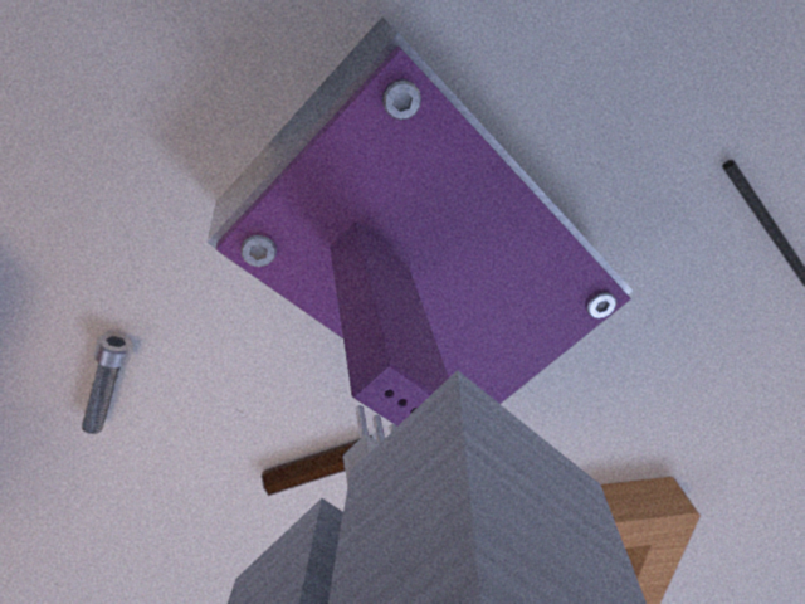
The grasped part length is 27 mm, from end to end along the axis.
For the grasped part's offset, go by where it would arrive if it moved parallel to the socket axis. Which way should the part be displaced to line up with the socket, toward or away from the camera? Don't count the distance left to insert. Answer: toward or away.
away
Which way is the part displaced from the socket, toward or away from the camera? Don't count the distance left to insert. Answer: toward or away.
toward
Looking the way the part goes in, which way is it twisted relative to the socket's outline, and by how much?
Counterclockwise, 4°
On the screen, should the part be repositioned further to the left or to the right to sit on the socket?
It should be repositioned further to the right.
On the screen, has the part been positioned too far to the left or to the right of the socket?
It has been positioned too far to the left.
